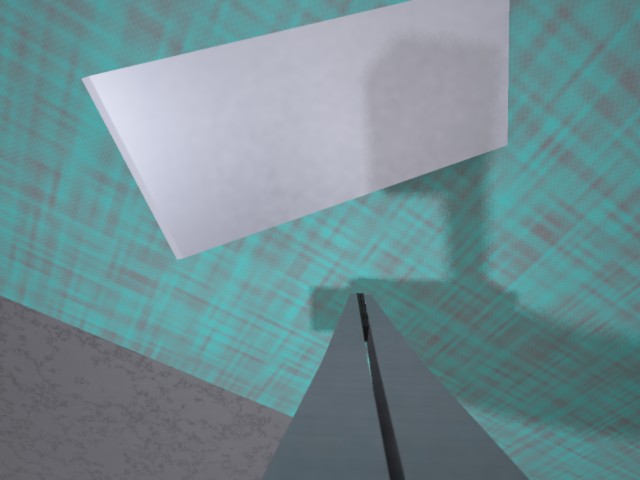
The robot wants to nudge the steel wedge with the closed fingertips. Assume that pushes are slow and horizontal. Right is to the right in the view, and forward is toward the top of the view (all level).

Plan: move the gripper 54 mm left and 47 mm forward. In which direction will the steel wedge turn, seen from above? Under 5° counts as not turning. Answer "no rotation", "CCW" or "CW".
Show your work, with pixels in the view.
The push goes from (359, 300) to (210, 185).
In the view, it goes mostly left.
The center of mass is at (293, 131).
The push's line passes below the center of mass.
Pushing left, below the center of mass, turns it clockwise.
Answer: CW

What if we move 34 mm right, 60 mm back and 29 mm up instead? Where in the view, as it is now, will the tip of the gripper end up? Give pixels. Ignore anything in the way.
(442, 468)

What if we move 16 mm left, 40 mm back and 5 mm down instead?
(320, 360)
